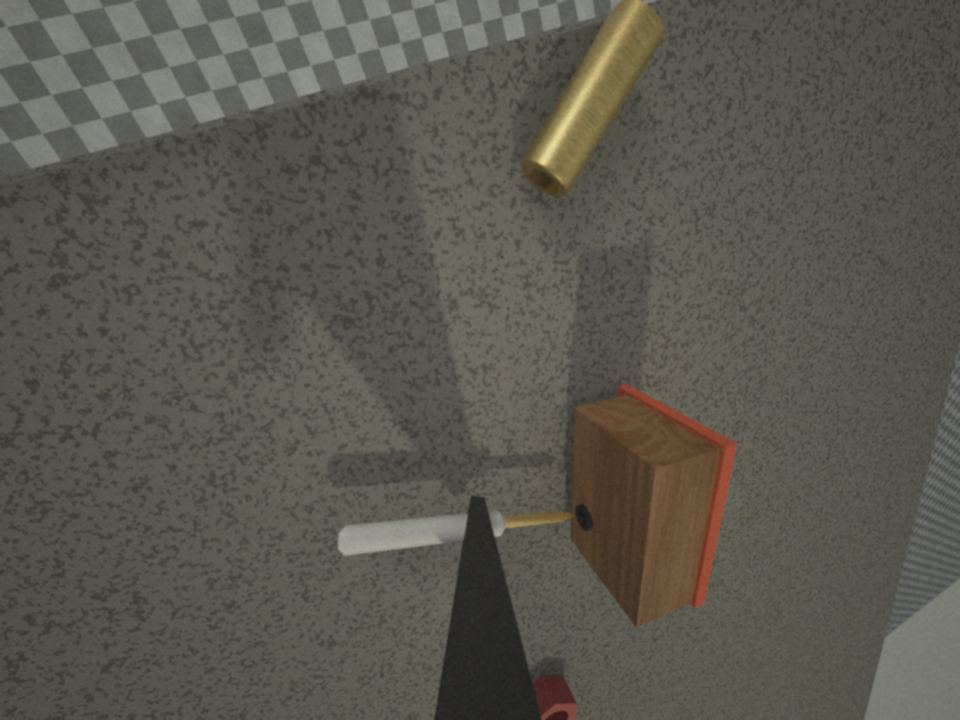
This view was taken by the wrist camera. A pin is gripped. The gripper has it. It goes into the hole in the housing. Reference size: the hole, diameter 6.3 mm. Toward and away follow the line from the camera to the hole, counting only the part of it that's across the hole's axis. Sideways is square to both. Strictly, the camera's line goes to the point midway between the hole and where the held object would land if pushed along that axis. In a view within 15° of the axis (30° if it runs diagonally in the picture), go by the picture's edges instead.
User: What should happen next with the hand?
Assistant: Tilt the pin's back end 9 degrees toward the bottom of the picture and 10 degrees away from the viewer, pivoting on its tip. Shift the pin 2.1 mm toward the bottom of the picture. Then slide it straight in.
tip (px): (574, 514)
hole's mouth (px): (581, 518)
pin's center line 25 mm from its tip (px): (516, 521)
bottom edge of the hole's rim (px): (585, 526)
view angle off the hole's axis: 65 degrees
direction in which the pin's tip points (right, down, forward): [0.93, 0.05, 0.36]
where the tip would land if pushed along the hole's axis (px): (579, 512)
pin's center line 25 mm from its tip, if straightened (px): (514, 534)
